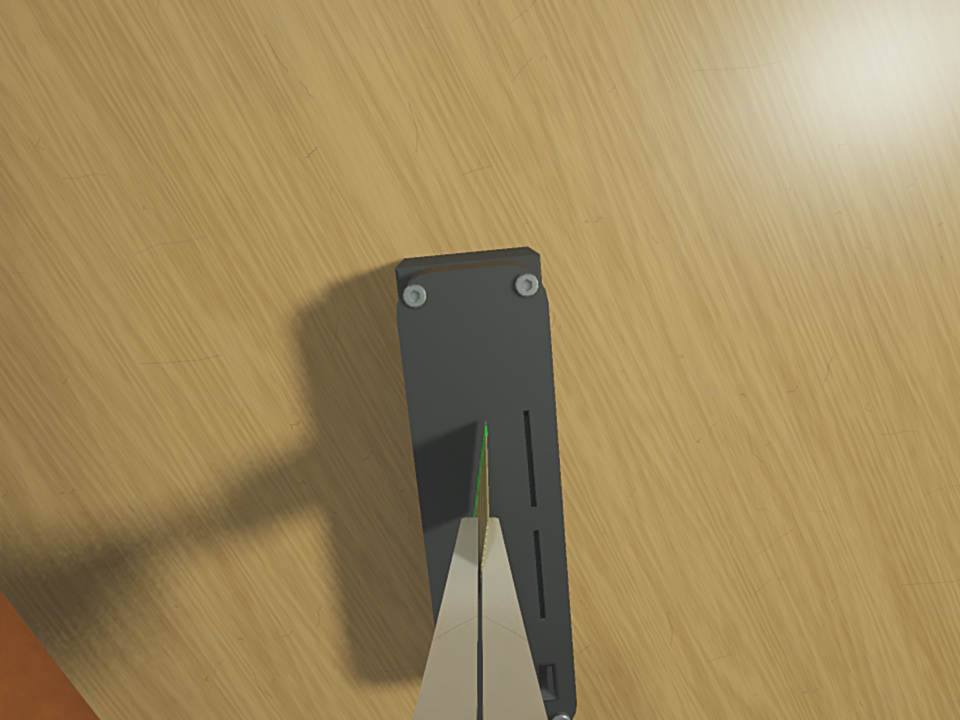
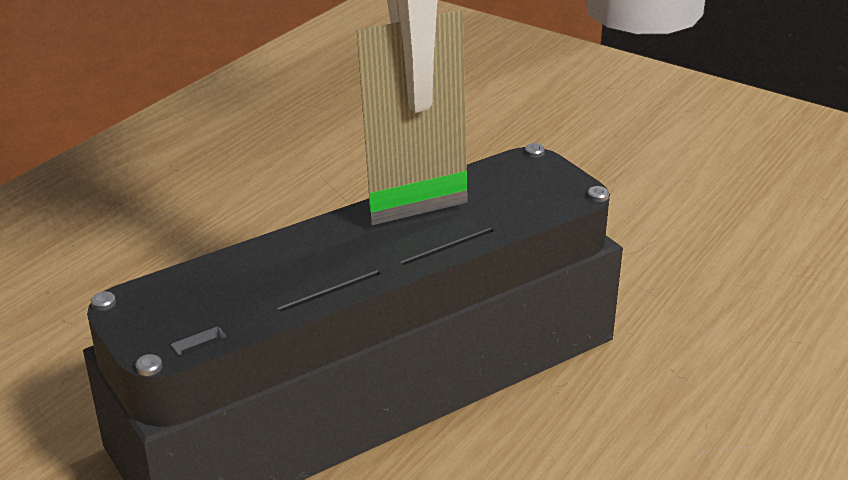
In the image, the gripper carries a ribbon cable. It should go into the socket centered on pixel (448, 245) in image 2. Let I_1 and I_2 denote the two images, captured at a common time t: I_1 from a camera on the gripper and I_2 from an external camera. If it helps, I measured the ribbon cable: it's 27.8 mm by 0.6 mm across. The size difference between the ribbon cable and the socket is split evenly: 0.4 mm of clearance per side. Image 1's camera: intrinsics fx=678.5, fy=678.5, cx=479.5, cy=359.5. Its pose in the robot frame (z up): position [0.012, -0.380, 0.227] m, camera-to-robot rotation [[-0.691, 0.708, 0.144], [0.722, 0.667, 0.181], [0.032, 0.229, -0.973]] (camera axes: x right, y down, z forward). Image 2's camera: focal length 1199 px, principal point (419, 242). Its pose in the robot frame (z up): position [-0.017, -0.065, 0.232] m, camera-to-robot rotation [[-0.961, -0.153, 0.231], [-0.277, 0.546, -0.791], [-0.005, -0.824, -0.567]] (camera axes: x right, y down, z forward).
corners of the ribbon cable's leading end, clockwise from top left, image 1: (484, 423), (486, 423), (475, 513), (473, 512)
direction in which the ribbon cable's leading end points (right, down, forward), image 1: [0.00, -0.25, 0.97]
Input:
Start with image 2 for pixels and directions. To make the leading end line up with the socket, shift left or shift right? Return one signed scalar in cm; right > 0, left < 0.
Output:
0.77
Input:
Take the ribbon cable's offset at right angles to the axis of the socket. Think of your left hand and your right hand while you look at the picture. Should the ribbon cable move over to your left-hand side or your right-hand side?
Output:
It should move over to the right-hand side.
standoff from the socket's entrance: 0.27 cm
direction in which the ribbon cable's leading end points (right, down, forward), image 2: [0.04, 0.83, 0.55]
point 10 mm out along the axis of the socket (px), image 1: (533, 474)
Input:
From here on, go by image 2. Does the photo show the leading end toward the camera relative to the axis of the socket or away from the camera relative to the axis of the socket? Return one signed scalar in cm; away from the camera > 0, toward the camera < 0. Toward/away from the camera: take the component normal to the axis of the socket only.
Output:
1.17
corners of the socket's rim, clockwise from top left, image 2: (401, 261), (490, 228), (493, 230), (404, 264)
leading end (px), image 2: (419, 213)
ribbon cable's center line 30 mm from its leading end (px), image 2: (415, 114)
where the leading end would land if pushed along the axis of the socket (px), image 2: (419, 221)
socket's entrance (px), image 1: (529, 460)
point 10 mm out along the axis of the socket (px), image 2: (448, 214)
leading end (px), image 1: (479, 468)
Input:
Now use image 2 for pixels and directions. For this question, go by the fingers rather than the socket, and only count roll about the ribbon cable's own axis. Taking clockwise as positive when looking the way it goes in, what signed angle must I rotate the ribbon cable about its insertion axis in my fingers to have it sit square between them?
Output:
-7°
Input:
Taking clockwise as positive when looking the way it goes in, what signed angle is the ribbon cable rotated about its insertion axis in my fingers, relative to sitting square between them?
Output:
7°
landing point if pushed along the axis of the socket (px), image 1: (479, 465)
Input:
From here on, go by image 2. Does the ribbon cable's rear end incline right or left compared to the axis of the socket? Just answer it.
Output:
left
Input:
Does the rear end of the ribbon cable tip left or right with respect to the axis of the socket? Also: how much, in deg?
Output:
left, 2°
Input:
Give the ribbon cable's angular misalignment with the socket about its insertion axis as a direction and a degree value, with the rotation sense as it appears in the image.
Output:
clockwise 12 deg
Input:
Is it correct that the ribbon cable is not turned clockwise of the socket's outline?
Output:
No
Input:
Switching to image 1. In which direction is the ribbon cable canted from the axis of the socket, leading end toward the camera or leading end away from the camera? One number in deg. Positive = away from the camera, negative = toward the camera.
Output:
-1
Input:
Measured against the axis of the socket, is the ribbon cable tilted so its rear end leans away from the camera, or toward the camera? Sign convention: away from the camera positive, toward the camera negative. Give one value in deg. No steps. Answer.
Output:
1
